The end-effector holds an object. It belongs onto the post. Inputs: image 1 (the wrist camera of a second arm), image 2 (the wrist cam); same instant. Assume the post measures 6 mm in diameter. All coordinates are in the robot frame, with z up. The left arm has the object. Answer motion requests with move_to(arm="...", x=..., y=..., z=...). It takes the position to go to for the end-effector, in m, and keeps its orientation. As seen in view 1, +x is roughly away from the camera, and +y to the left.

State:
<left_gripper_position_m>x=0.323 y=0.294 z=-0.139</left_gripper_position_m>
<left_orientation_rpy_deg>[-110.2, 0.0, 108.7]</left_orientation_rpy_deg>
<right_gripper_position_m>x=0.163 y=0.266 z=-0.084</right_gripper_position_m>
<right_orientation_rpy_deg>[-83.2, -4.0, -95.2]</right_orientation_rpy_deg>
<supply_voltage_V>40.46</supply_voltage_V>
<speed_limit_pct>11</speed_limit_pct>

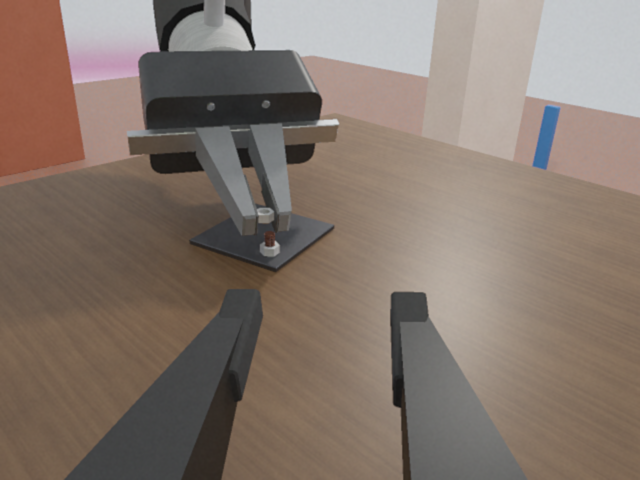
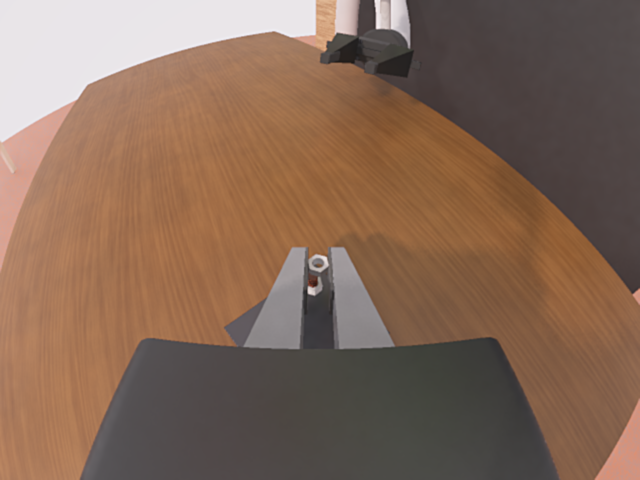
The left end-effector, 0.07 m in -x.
move_to(arm="left", x=0.253, y=0.294, z=-0.139)
